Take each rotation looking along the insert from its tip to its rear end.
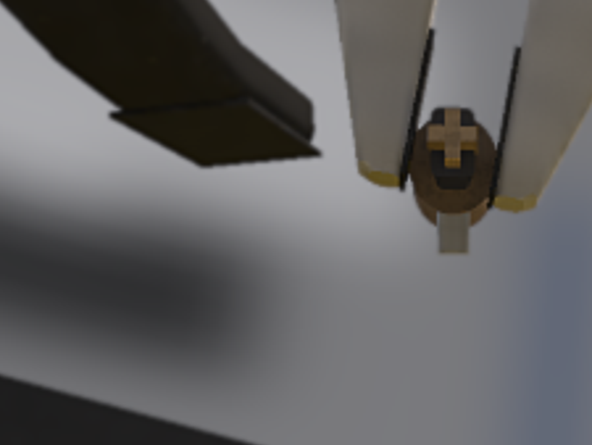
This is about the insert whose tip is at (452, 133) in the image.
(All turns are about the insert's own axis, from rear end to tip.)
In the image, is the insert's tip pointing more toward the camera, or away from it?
Toward
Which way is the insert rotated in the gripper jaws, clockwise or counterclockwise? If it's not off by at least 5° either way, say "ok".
Counterclockwise
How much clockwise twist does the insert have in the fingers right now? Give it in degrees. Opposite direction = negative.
-10
